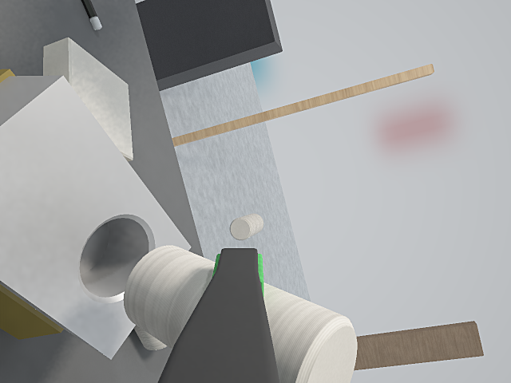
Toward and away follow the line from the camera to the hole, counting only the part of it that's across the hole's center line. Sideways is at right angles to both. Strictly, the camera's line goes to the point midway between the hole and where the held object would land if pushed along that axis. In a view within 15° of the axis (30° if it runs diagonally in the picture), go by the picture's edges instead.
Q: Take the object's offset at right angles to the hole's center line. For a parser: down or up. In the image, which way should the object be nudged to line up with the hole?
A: up

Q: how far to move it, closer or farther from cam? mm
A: farther, 3.8 mm

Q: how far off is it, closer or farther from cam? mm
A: closer, 3.8 mm

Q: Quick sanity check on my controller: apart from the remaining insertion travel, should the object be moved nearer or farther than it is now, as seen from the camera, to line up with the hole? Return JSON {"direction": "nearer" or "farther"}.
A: {"direction": "farther"}

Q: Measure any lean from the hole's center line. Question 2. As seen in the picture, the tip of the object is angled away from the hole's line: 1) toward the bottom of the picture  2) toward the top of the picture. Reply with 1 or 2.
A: 2

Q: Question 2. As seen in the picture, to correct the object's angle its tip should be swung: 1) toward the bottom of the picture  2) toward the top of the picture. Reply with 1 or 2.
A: 1

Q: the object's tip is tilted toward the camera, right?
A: no

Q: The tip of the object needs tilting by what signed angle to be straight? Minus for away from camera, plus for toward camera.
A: +3°

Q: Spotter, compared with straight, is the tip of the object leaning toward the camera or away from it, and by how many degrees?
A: Away from the camera, 3°
